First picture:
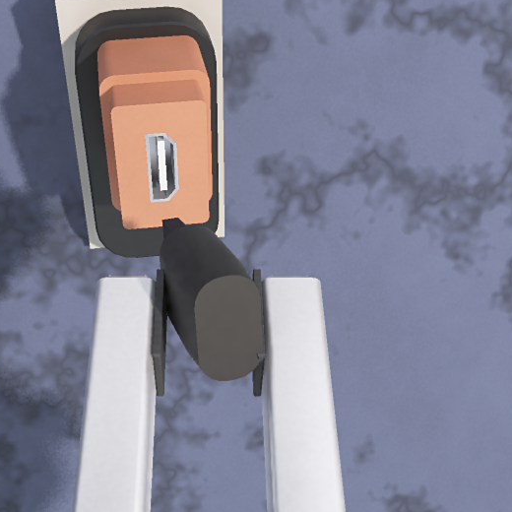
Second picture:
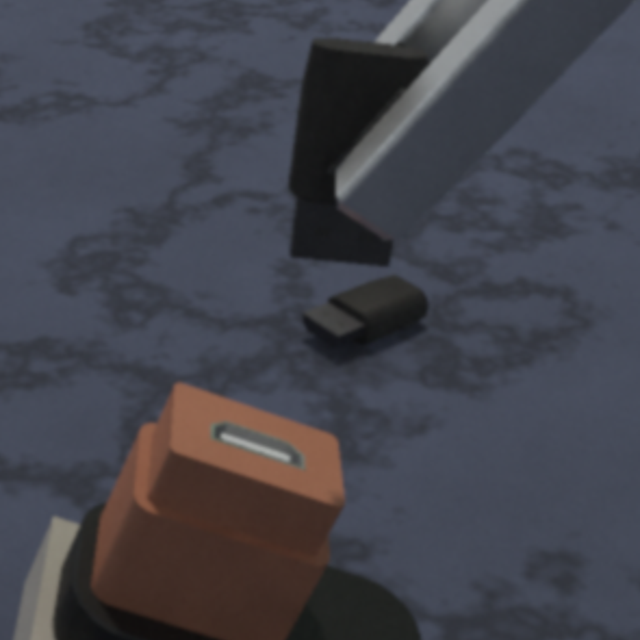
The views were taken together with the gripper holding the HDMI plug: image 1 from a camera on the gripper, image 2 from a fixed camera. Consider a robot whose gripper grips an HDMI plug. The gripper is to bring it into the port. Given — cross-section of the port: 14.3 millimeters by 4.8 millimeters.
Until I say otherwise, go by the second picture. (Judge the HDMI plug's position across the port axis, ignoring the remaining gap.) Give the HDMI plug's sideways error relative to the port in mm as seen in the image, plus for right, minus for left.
-1.7 mm
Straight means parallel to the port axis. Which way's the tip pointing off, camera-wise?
Toward the camera.
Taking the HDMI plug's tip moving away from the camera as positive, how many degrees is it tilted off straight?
-4°
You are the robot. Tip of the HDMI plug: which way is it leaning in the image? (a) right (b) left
a
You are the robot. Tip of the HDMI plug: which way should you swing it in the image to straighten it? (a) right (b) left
b
